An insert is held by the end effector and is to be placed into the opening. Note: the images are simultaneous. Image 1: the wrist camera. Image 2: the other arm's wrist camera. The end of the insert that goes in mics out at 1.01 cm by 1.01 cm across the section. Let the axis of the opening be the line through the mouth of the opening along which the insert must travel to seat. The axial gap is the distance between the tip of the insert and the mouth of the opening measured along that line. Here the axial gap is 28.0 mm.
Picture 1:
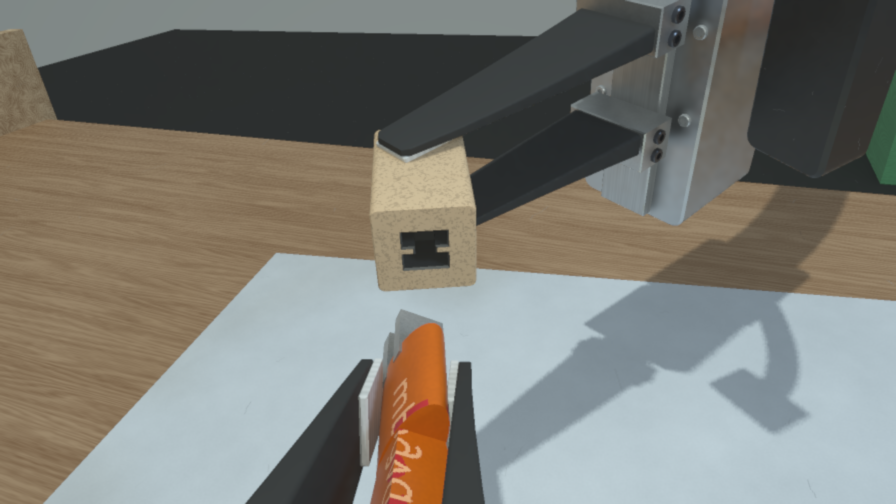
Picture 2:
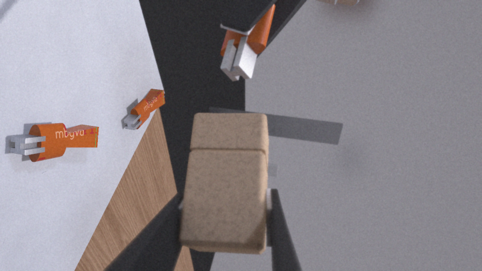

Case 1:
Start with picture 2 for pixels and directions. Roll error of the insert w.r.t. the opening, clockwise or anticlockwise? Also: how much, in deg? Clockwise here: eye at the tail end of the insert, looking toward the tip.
26° clockwise
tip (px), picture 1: (413,332)
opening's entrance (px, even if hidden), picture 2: (234,128)
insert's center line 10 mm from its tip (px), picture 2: (240,55)
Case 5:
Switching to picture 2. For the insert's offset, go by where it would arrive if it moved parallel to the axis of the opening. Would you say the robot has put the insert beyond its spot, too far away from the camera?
Yes
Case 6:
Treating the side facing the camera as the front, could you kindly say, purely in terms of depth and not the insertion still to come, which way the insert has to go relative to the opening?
Toward the front
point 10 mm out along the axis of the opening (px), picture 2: (235,105)
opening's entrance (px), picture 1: (425,250)
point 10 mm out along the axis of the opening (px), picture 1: (426,275)
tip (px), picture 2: (235,73)
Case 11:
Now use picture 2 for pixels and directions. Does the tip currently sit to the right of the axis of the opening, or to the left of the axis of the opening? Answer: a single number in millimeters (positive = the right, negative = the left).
-1
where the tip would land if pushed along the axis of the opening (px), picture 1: (410,256)
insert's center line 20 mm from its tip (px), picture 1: (412,391)
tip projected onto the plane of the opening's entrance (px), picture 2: (231,132)
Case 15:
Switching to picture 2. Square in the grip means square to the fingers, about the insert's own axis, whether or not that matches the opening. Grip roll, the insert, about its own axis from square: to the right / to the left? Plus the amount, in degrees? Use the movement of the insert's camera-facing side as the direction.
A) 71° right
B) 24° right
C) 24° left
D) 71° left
C
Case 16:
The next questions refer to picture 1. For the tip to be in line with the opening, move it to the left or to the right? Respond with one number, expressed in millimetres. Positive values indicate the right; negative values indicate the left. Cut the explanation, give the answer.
+4
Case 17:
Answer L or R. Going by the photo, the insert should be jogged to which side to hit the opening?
R
